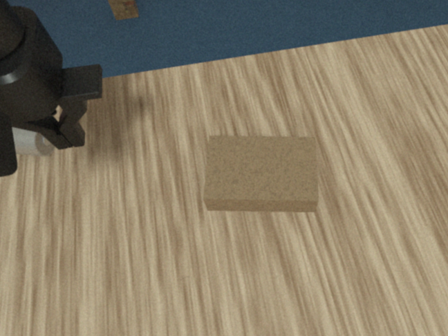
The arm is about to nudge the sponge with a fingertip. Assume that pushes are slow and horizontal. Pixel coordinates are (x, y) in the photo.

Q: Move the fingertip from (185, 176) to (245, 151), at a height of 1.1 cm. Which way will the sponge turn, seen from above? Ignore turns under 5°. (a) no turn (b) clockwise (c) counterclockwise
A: b
